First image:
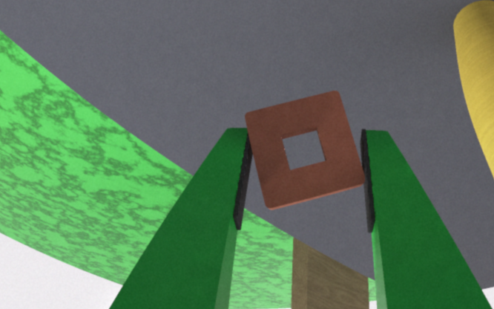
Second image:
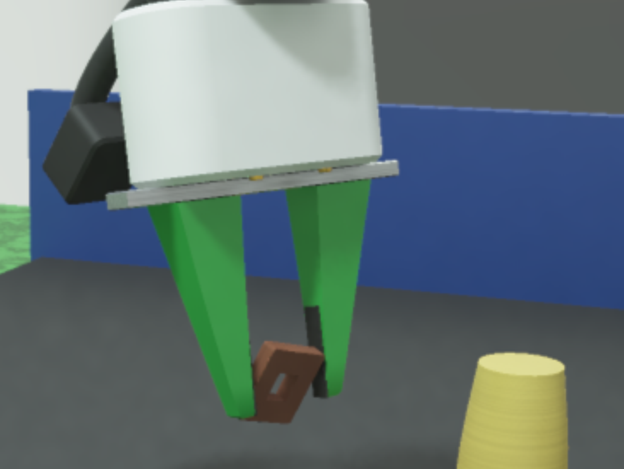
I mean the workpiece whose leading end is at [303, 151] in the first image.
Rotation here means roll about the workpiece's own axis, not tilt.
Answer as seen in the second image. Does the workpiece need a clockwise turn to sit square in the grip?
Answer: No
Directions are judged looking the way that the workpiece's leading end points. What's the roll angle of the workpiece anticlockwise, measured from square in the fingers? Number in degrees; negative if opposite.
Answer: 16
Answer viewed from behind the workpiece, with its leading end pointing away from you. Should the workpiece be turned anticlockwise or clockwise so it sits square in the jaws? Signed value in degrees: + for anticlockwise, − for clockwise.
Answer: -16
